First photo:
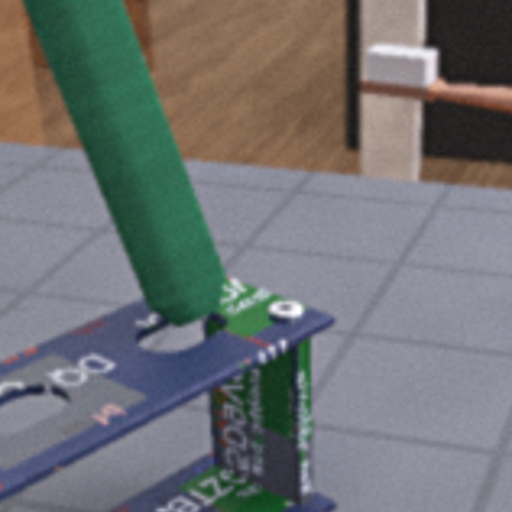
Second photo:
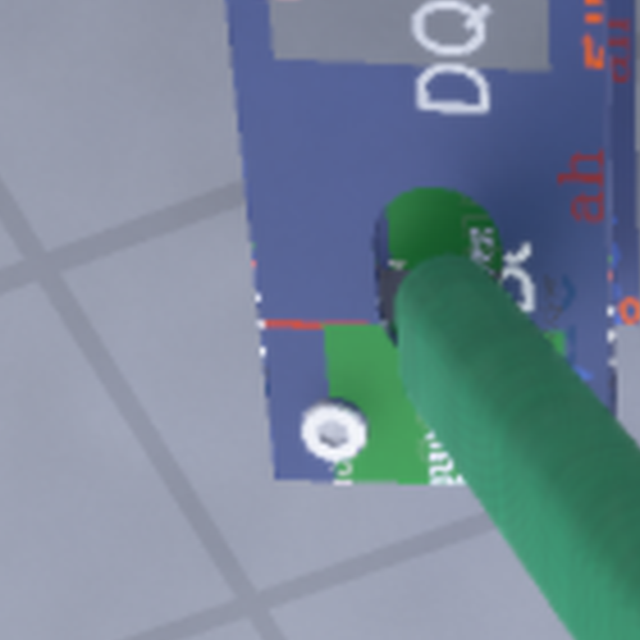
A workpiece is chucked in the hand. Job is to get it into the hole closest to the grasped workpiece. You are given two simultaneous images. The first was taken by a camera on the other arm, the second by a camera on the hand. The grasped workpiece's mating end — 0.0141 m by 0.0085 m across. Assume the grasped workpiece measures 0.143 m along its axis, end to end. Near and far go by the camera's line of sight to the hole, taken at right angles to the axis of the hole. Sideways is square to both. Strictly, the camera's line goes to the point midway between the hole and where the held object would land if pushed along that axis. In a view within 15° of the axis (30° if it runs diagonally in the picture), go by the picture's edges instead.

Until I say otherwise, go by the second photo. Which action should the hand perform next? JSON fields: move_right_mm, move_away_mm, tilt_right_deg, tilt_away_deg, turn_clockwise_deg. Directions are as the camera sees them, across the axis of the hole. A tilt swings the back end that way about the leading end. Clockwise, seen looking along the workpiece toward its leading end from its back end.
{"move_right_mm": -0.9, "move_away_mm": -3.2, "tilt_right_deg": -19, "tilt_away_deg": 11, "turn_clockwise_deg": 1}
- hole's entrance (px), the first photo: (182, 330)
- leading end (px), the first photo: (197, 316)
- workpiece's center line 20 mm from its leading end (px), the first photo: (147, 188)
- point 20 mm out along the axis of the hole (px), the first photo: (170, 202)
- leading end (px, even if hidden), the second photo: (439, 322)
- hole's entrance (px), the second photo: (439, 279)
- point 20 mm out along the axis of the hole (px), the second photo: (406, 384)
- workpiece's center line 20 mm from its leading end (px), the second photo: (505, 410)
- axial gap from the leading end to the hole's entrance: 0.001 m
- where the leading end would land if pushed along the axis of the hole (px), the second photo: (440, 316)
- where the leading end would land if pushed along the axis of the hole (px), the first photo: (198, 323)
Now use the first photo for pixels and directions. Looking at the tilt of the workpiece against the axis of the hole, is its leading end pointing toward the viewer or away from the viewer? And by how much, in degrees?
13.3° toward
